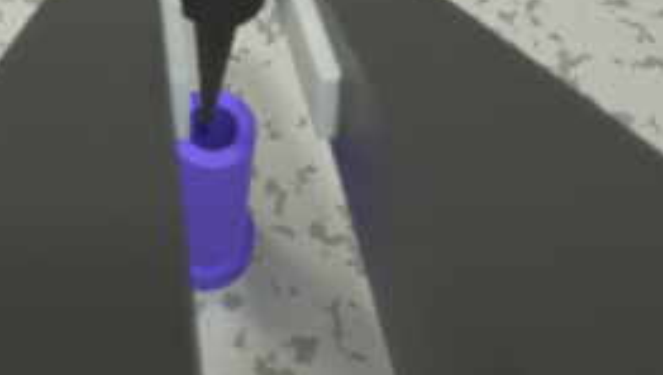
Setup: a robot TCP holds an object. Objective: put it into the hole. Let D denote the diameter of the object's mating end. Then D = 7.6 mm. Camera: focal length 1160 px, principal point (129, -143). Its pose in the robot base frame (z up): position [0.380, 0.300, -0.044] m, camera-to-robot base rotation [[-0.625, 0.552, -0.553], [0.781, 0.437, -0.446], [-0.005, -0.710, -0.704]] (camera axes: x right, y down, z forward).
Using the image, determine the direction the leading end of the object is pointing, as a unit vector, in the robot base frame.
[0.00, 0.00, -1.00]

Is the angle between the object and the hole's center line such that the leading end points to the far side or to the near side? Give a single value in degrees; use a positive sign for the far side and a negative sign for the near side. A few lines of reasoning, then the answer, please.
If it were straight, the object would be seen about 33° from end-on
It's seen about 33° from end-on
Its top leans 33 - 33 = 0°
=> 0

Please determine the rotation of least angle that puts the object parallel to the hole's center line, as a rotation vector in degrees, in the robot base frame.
[0, 0, 0]

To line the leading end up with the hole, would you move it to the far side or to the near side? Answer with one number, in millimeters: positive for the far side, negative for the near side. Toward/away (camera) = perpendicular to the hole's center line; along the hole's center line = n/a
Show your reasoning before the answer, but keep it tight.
Leading end at (207, 121), hole at (211, 127)
Gap along the axis ≈ 0.2 mm
Pushed straight in, it lands at (207, 122)
Its miss has a component of 4.6 px to the far side
Scale that way ≈ 5.43 px/mm
Offset = 4.6 / 5.43 = 0.8 mm
=> -0.8

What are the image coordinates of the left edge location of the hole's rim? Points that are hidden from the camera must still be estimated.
(184, 124)

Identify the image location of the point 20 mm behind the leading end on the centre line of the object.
(213, 47)

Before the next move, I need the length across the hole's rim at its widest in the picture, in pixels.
55

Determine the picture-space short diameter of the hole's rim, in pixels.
47

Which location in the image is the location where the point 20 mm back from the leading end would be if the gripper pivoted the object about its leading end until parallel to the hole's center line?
(213, 47)
